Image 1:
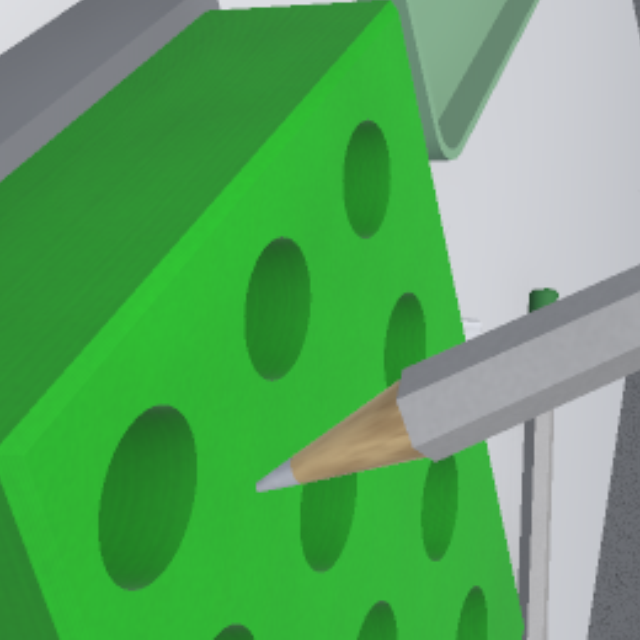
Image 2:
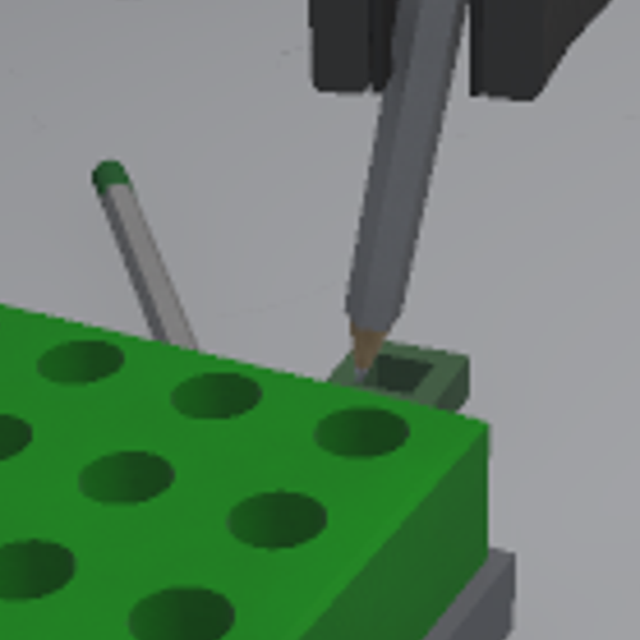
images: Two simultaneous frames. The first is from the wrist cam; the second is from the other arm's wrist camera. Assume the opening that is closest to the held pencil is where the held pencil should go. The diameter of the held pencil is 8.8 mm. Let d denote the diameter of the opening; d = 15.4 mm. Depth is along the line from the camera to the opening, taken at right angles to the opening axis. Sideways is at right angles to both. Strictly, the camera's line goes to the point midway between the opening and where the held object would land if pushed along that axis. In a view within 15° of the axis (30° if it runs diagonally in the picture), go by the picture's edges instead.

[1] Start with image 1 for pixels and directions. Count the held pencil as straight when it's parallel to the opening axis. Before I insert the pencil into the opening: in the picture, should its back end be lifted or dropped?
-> Dropped
